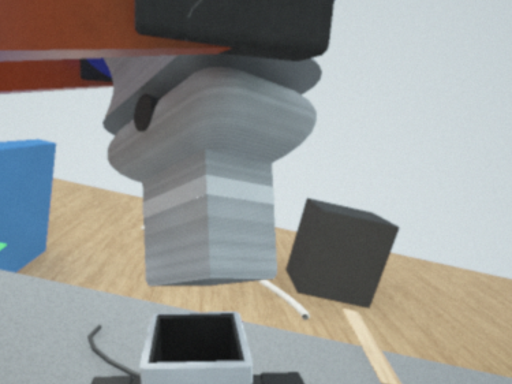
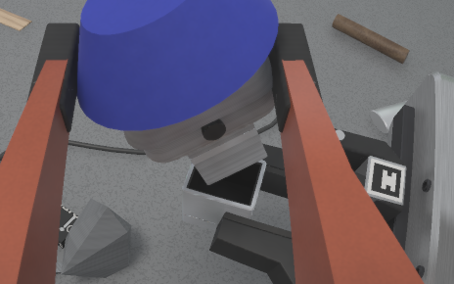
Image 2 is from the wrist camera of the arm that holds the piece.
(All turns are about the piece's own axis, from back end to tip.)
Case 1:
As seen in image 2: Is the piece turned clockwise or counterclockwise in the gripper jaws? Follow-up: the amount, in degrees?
16° counterclockwise

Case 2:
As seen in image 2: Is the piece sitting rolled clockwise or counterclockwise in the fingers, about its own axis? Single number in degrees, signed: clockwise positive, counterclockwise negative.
-16

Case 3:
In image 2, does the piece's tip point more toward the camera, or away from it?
away

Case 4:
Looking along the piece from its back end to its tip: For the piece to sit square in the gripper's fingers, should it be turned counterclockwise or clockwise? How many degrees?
16° clockwise
